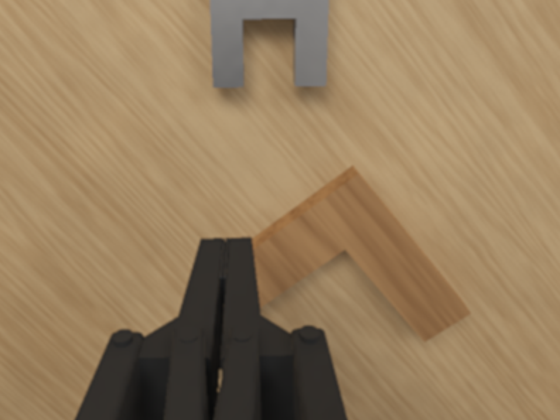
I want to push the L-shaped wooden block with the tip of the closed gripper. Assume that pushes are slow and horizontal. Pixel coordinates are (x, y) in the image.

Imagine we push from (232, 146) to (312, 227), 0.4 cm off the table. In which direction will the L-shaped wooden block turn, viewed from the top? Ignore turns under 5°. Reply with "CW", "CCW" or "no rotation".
no rotation
